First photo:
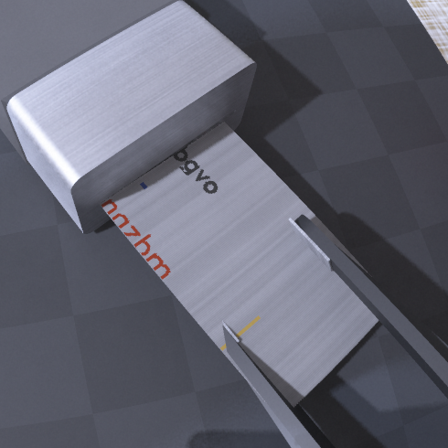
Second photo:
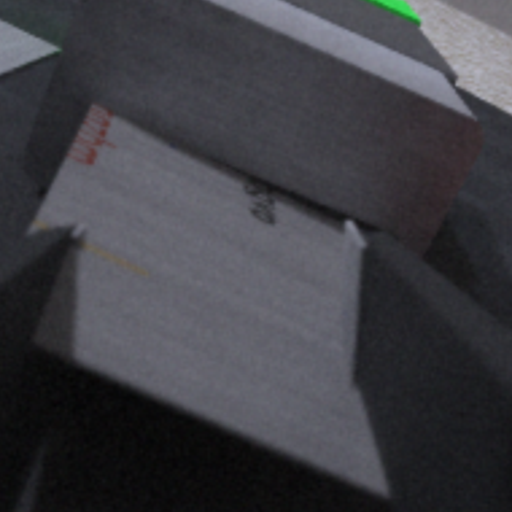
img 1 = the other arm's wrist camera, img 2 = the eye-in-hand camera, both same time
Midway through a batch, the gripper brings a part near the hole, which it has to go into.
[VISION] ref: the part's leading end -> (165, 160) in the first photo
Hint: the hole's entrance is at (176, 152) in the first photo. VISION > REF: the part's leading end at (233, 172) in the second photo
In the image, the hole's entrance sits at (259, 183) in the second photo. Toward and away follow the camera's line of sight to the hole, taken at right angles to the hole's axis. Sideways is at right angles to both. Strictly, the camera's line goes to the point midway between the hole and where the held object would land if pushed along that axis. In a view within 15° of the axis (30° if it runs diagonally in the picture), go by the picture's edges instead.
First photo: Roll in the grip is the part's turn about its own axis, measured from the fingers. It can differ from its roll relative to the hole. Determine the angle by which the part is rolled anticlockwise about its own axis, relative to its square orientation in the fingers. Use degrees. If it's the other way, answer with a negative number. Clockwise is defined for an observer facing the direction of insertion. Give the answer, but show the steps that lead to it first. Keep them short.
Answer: Across its leading end, its midline runs from (103, 201) to (220, 123)
Square in the fingers, that would run from (109, 212) to (221, 108)
So it's rolled about 25° clockwise
Answer: -25
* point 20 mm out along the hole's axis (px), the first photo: (215, 194)
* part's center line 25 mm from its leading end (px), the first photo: (214, 214)
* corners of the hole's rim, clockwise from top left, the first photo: (112, 195), (234, 110), (233, 113), (113, 197)
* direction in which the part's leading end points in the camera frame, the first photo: [-0.61, -0.70, 0.35]
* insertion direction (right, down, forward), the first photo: [-0.61, -0.70, 0.35]
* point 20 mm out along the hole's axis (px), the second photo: (261, 222)
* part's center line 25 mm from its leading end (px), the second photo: (232, 222)
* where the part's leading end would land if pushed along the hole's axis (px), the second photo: (233, 172)
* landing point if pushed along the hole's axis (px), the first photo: (165, 160)
